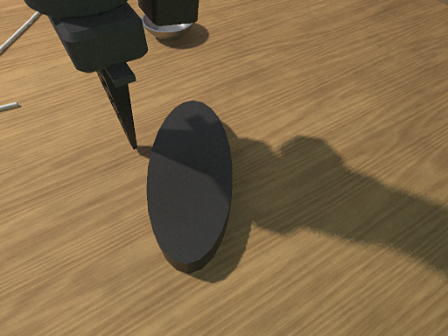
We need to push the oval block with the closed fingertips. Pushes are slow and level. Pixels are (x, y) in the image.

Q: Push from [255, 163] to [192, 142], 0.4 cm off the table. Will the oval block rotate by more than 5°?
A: Yes

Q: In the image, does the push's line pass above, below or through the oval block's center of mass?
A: Above it

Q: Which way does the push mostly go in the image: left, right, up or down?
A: left
